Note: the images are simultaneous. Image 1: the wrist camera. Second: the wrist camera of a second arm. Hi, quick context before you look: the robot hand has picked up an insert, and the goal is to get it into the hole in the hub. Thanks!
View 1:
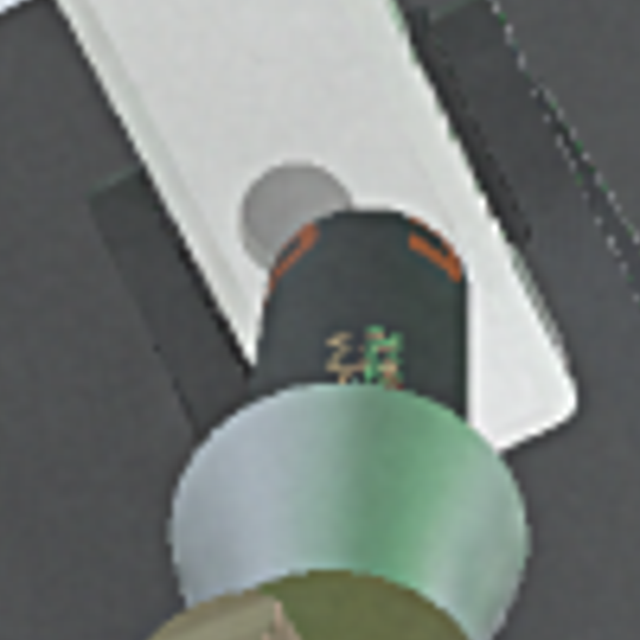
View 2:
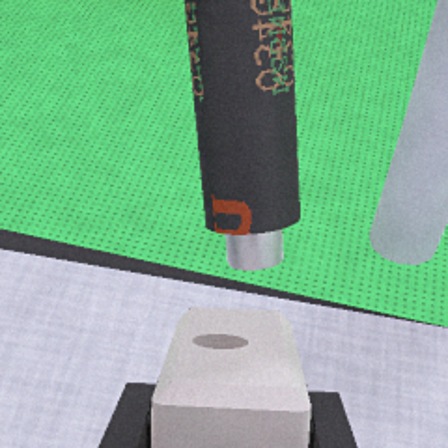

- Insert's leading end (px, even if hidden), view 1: (370, 263)
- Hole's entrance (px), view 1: (297, 222)
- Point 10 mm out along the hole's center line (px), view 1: (293, 257)
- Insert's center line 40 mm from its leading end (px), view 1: (342, 597)
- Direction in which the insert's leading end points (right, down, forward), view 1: [0.09, -0.52, 0.85]
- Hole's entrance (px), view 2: (220, 341)
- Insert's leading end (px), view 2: (255, 261)
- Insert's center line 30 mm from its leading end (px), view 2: (239, 23)
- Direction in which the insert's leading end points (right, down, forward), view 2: [0.11, 0.90, 0.41]
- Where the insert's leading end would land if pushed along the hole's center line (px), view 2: (251, 346)
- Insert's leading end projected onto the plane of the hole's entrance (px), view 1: (370, 220)

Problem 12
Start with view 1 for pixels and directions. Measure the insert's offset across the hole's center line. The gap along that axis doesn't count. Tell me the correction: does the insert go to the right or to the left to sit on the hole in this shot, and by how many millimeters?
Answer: To the left, 5 millimeters

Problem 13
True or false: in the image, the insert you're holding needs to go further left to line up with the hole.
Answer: True

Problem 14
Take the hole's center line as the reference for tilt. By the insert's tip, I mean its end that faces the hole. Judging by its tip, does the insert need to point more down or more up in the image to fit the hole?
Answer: down
